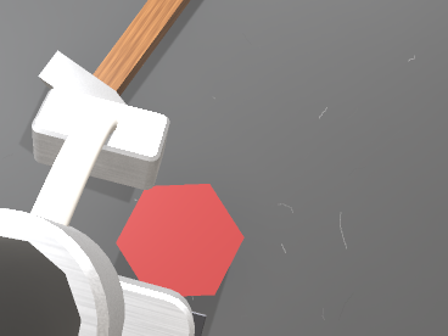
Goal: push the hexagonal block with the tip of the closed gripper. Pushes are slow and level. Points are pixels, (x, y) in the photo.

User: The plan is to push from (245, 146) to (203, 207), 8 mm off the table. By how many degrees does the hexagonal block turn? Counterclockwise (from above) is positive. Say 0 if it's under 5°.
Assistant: 0
